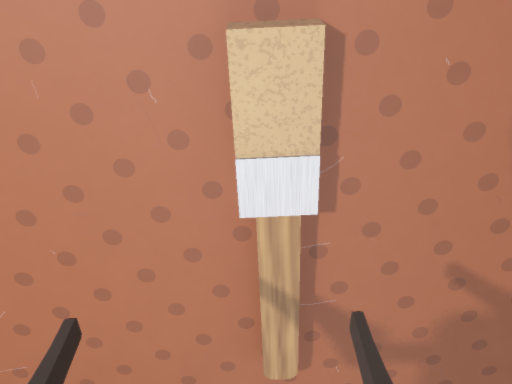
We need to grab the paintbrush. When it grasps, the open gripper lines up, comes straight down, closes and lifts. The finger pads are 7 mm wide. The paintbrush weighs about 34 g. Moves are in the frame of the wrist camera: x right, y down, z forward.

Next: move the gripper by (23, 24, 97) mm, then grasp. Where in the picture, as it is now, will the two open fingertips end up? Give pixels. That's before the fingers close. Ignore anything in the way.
(208, 312) and (353, 309)

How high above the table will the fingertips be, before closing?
3 mm

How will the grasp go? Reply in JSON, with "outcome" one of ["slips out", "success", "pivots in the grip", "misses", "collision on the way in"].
{"outcome": "success"}

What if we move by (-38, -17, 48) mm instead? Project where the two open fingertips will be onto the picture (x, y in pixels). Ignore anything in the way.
(33, 241) and (223, 236)

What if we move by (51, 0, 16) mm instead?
(270, 309) and (507, 303)

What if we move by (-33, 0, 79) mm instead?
(79, 270) and (238, 266)

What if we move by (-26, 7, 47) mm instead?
(61, 305) and (253, 301)
